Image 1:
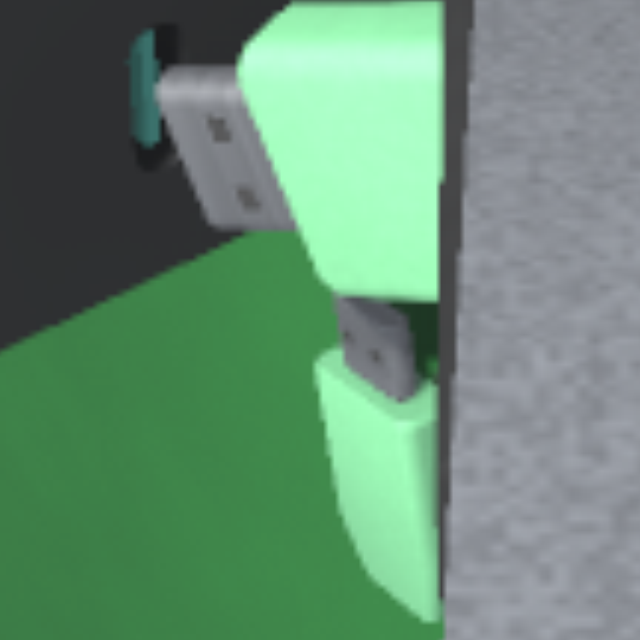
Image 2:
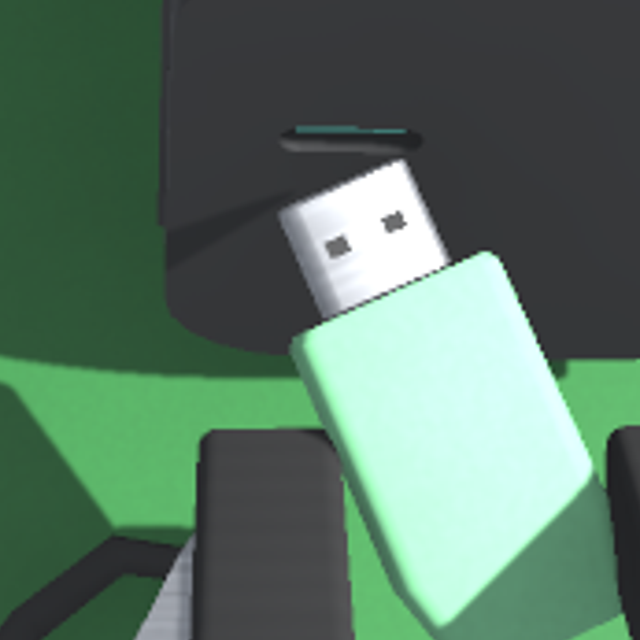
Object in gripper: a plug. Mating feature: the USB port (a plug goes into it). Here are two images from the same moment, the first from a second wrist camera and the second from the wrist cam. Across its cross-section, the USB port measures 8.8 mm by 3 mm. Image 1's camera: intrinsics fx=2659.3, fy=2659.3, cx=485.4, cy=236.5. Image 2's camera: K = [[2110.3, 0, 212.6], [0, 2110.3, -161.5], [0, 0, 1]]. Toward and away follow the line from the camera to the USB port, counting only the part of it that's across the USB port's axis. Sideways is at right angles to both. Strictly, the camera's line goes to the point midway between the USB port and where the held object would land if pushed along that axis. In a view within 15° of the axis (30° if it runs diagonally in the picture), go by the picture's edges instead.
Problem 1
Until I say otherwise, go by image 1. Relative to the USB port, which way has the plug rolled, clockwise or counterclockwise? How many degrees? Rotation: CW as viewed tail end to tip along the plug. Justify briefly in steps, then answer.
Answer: Across its tip, its midline runs from (162, 70) to (226, 222)
Matched to the USB port, that would run from (165, 68) to (223, 224)
So it's rolled about 3° counterclockwise
Answer: Counterclockwise, 3°
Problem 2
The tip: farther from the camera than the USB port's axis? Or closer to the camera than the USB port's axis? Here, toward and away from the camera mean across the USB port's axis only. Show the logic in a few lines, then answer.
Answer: Image 1: tip at (195, 147), USB port at (159, 99)
Image 2: tip at (340, 184), USB port at (351, 140)
Let g be the gap along the axis, d the offset away from image 1's camera, and s the offset downward in image 1
s ≈ 0.4 mm
In image 1 it looks 2.7 mm out along the axis: 0.75 g + 0.66 d = 2.7
In image 2 it looks -0.8 mm across the axis (right is positive): -0.91 d - 0.41 s = -0.8
Solving: g = 3.0 mm, d = 0.7 mm
Answer: Farther
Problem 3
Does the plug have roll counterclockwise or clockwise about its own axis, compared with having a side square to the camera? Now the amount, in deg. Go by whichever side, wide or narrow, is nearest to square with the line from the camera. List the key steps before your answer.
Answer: Across its tip, its midline runs from (162, 70) to (226, 222)
Square to the camera, that would run from (197, 57) to (192, 237)
So it's rolled about 34° counterclockwise
Answer: Counterclockwise, 34°
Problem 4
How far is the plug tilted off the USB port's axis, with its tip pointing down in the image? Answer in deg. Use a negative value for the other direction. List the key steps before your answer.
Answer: Tip at (195, 147)
10 mm back along its center line: (364, 152)
If it were straight, that would be at (321, 272)
The difference has a component of 115.2 px up in the image
At about 23.0 px/mm, that's 115.2 / 23.0 = 5.0 mm
Its tail end leans asin(5.0 / 10) = 30° that way, so its tip points down in the image
Answer: 30
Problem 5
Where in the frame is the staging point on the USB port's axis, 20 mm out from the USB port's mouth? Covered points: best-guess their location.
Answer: (417, 354)
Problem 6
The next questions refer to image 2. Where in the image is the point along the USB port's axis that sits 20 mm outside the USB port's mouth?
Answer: (364, 464)
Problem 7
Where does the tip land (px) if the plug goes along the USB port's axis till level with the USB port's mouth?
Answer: (338, 140)
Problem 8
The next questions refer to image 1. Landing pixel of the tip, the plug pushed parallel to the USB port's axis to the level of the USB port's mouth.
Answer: (160, 112)
